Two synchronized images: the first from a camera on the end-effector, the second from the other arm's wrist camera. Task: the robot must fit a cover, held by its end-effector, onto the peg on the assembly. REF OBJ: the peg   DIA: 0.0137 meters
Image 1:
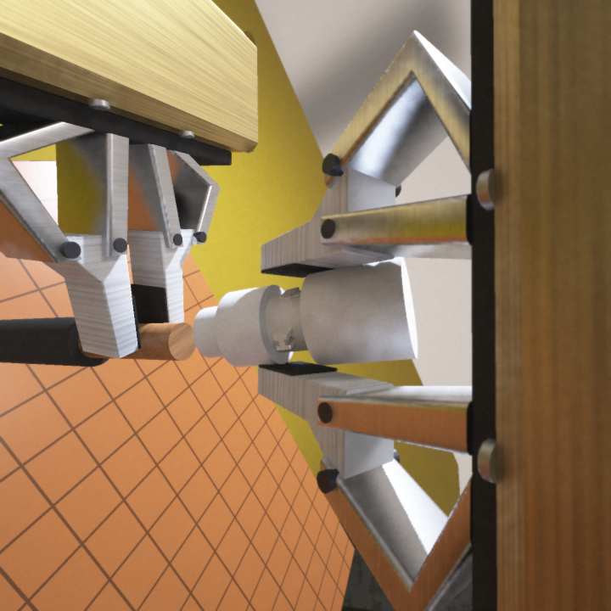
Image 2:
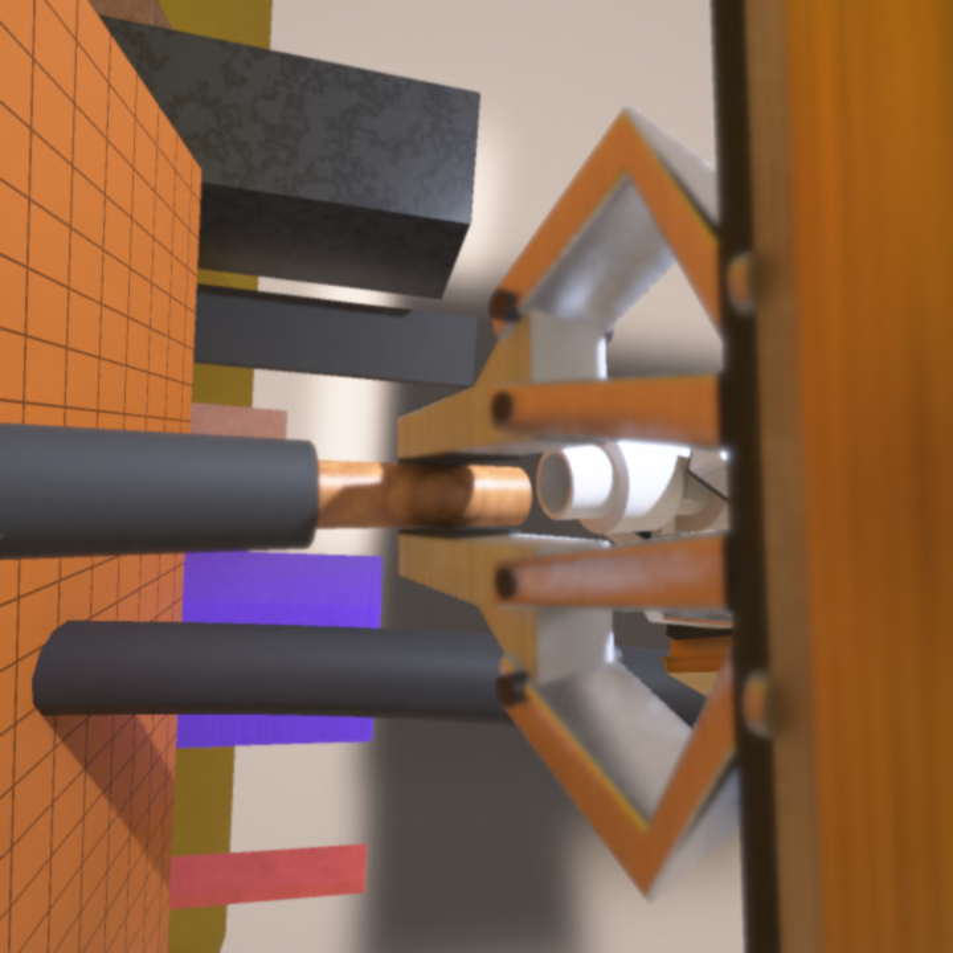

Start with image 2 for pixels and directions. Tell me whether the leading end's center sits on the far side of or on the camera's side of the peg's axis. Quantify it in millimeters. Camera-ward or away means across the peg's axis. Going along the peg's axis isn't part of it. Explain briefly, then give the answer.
Image 2: leading end at (553,483), peg at (515,496)
Image 1: leading end at (209,332), peg at (183,341)
Let g be the gap along the axis, d the offset away from image 2's camera, and s the offset downward in image 2
s ≈ -3.3 mm
In image 2 it looks 9.3 mm out along the axis: 0.85 g - 0.53 d - 0.01 s = 9.3
In image 1 it looks -3.1 mm across the axis (down is positive): 0.93 d + 0.38 s = -3.1
Solving: g = 9.7 mm, d = -2.0 mm
Answer: Camera's side, 2.0 mm
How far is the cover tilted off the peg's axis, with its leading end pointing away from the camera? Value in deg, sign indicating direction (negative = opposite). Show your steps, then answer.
Leading end at (553,483)
30 mm back along its center line: (651,481)
If it were straight, that would be at (644,485)
The difference has a component of 7.6 px towards the camera
At about 2.84 px/mm, that's 7.6 / 2.84 = 2.7 mm
Its tail end leans asin(2.7 / 30) = 5° that way, so its leading end points away from the camera
Answer: 5
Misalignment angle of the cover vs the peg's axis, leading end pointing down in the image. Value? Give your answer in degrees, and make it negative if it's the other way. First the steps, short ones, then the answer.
Leading end at (553,483)
30 mm back along its center line: (651,481)
If it were straight, that would be at (644,485)
The difference has a component of 4.1 px up in the image
At about 3.73 px/mm, that's 4.1 / 3.73 = 1.1 mm
Its tail end leans asin(1.1 / 30) = 2° that way, so its leading end points down in the image
Answer: 2
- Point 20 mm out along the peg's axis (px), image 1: (229,341)
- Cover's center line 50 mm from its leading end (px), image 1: (344,315)
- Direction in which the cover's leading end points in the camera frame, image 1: [-0.92, 0.14, 0.37]
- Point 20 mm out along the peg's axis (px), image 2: (581,497)
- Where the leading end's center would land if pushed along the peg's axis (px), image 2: (520,482)
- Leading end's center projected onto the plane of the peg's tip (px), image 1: (188,333)
